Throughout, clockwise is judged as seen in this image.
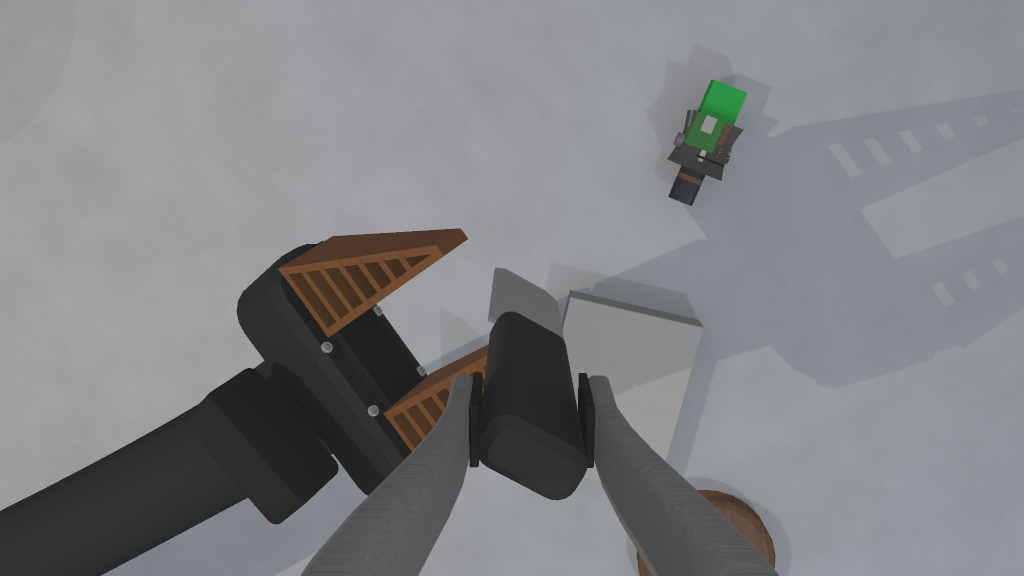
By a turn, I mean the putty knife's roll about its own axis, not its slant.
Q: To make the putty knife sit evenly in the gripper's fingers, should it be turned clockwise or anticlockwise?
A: anticlockwise
